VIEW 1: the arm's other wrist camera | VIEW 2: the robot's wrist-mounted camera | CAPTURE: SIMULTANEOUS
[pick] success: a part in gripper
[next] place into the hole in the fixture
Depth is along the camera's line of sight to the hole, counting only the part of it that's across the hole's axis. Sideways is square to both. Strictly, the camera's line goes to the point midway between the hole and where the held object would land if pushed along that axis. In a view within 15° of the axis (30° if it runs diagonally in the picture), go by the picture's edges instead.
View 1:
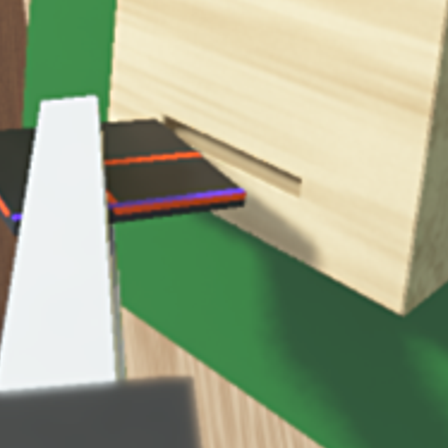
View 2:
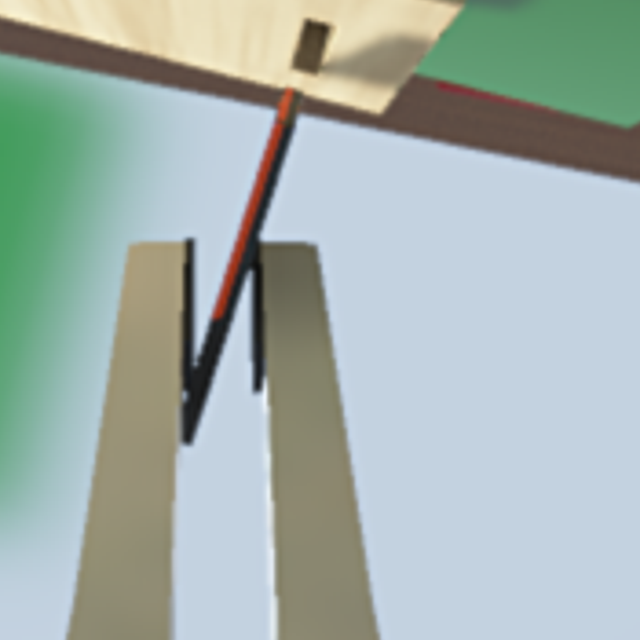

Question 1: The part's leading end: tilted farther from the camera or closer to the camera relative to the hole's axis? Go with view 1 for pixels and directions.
closer
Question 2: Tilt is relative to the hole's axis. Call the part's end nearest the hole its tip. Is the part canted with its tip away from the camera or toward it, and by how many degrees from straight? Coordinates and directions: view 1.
Tip toward the camera, 13°
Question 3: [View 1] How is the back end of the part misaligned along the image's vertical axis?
Tilted up
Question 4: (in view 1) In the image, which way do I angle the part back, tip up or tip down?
Tip up
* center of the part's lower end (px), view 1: [197, 158]
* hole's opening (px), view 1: [226, 154]
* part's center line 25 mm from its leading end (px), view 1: [33, 174]
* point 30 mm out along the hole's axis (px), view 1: [73, 221]
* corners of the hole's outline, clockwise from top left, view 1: [163, 115], [300, 179], [298, 199], [161, 133]
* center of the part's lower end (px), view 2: [290, 104]
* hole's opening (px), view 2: [312, 50]
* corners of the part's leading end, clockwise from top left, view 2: [285, 85], [304, 91], [295, 128], [273, 120]
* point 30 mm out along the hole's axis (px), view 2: [236, 349]
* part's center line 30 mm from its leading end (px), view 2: [201, 380]
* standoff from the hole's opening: 6 mm
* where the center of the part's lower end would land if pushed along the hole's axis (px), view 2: [304, 49]
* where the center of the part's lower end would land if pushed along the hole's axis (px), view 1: [222, 147]
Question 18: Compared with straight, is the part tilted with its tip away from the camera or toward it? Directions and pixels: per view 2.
It's tilted with its tip toward the camera.
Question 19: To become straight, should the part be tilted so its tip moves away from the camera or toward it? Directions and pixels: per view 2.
It should be tilted so its tip moves away from the camera.
